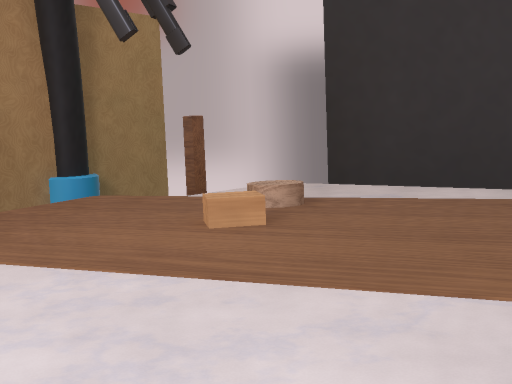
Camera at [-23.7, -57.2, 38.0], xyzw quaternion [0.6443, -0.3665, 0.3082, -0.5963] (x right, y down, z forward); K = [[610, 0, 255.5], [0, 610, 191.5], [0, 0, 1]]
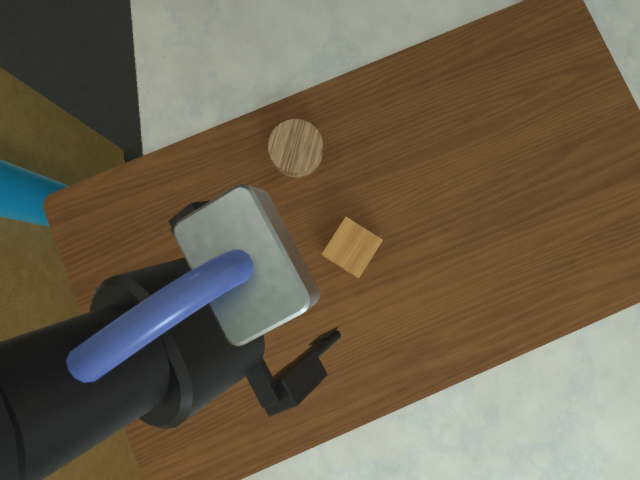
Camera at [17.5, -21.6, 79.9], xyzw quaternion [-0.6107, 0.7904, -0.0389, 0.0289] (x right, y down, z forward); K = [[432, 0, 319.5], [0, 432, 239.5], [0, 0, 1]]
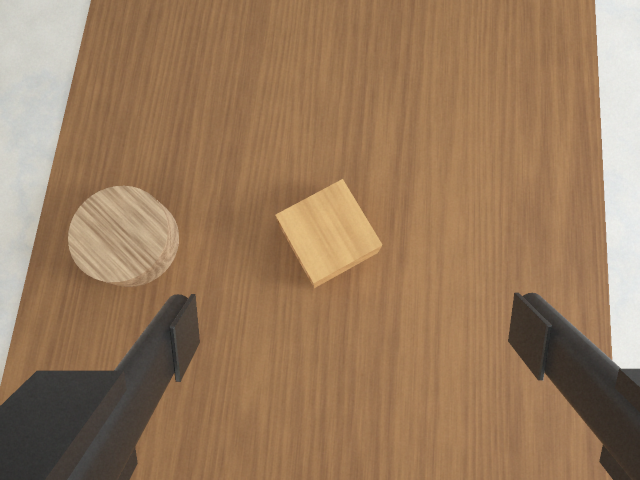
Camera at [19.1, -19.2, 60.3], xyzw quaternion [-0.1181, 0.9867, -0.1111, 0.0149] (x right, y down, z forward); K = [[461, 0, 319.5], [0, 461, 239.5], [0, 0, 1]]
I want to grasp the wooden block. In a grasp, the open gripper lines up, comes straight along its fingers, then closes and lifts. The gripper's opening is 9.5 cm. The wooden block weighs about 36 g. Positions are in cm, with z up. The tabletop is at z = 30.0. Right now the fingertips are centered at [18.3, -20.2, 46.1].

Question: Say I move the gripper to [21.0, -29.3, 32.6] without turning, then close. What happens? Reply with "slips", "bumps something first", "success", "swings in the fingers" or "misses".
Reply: slips

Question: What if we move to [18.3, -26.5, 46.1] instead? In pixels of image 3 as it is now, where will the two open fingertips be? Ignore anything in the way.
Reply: [253, 132] and [538, 130]

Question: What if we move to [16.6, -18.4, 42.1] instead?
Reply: [254, 382] and [505, 381]

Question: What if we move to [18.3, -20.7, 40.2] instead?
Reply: [237, 314] and [457, 313]

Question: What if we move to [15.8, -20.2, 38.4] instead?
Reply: [292, 340] and [496, 339]
